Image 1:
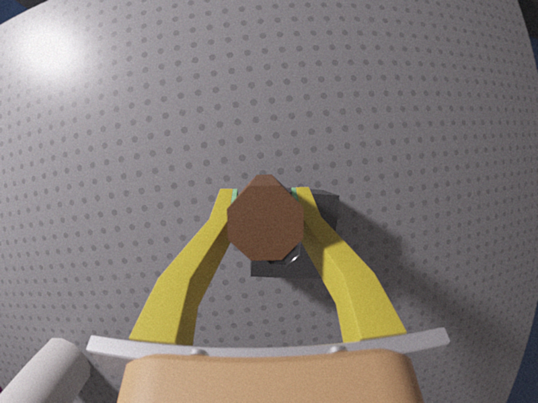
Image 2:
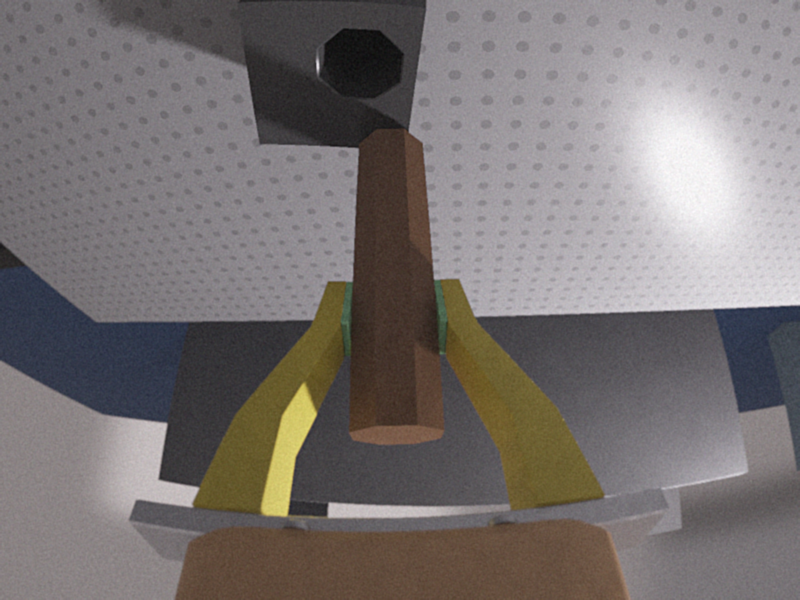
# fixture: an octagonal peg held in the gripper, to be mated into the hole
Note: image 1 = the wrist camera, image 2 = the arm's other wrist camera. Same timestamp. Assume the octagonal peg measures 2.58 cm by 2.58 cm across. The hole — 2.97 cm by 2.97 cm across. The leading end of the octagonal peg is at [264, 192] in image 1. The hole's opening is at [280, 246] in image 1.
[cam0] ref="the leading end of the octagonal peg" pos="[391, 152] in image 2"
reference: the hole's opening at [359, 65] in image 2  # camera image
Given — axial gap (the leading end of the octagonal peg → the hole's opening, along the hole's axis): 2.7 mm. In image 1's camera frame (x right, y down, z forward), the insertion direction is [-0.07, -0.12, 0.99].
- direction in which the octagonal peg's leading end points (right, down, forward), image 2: [-0.02, -0.87, 0.49]
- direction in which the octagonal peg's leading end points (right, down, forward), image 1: [-0.02, -0.12, 0.99]
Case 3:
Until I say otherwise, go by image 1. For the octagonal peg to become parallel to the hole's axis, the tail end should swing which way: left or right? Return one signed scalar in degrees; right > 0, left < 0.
3
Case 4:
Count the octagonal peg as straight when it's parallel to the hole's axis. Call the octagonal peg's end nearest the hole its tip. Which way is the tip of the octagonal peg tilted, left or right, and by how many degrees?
Right, 3 degrees
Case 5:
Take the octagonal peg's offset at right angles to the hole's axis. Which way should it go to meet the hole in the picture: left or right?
Right
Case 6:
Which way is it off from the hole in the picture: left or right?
Left
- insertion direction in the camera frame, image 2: [0.03, -0.87, 0.49]
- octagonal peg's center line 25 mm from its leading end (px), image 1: [264, 196]
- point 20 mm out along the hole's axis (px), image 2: [353, 96]
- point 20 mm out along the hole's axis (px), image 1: [283, 254]
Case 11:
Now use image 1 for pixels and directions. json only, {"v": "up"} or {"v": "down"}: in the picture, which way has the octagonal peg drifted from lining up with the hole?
{"v": "up"}
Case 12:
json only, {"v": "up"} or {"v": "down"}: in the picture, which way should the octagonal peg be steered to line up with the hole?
{"v": "down"}
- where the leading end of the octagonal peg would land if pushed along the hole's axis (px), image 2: [391, 148]
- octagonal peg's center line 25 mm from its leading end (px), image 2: [391, 196]
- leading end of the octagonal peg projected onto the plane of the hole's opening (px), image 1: [264, 192]
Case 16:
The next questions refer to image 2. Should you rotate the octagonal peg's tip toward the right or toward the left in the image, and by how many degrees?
Toward the right, 3°
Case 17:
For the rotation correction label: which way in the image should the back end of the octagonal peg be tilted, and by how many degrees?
Left, 3°
